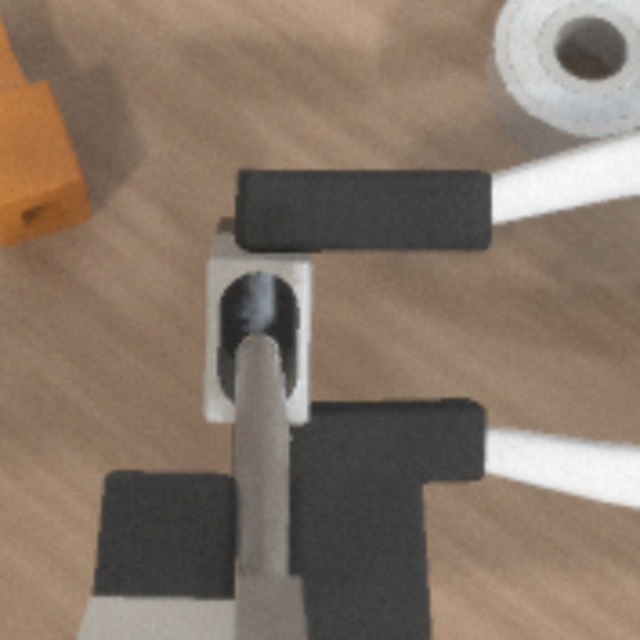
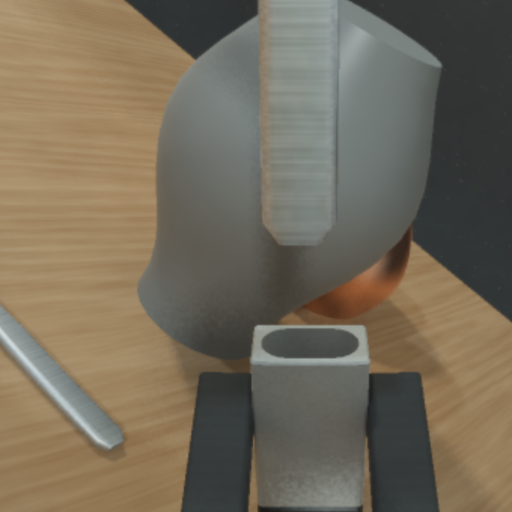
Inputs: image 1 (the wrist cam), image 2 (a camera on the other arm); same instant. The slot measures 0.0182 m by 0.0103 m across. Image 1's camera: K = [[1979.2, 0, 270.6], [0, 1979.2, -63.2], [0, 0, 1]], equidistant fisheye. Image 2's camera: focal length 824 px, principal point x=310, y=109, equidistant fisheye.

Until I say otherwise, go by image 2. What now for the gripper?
It's lined up and straight, so guide it straight in.
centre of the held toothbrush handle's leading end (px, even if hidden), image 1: x=258, y=383
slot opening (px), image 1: x=258, y=342
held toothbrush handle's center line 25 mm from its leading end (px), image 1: x=259, y=421
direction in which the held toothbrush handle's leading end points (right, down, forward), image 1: [-0.01, 0.06, 1.00]
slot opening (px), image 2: x=310, y=343
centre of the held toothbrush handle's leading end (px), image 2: x=299, y=241
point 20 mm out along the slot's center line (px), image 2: x=310, y=247
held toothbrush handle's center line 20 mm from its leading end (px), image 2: x=299, y=133
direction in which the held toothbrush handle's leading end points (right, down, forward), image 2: [0.00, 0.96, 0.29]
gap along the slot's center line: 21.0 mm
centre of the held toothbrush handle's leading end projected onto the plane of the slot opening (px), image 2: x=300, y=343
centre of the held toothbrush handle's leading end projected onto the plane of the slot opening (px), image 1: x=258, y=356
